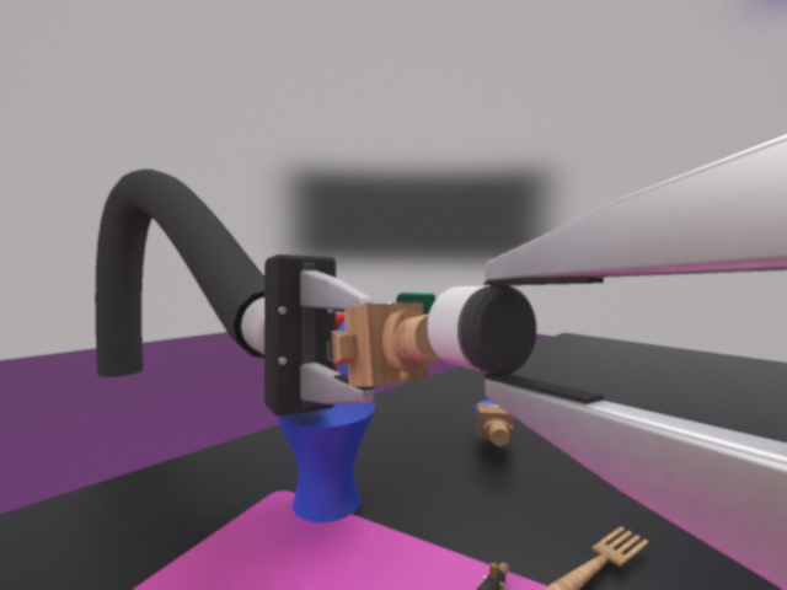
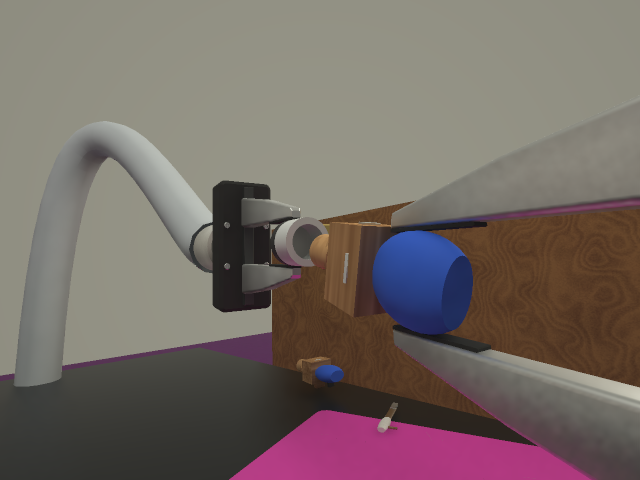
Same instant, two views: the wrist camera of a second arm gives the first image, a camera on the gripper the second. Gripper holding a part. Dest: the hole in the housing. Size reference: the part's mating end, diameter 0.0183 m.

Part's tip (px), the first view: [434, 337]
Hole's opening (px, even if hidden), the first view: [459, 325]
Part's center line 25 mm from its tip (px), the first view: [400, 342]
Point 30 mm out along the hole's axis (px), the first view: [414, 321]
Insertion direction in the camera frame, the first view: [0.50, 0.00, -0.87]
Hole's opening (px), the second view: [308, 241]
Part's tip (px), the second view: [323, 250]
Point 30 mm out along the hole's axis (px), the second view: [338, 239]
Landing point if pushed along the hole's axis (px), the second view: [313, 250]
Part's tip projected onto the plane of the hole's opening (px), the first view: [453, 340]
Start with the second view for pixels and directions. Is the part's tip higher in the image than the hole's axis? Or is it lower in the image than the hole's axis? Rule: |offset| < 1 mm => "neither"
Lower
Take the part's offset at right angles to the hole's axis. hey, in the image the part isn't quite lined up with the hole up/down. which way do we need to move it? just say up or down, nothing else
up
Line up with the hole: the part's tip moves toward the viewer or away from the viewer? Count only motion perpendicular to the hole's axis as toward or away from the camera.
Toward
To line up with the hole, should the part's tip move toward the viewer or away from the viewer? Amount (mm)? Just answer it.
Toward, 2.6 mm
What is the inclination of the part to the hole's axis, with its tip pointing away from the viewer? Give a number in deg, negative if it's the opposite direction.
0.7
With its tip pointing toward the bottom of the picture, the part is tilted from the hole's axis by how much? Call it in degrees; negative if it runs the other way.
-9.7
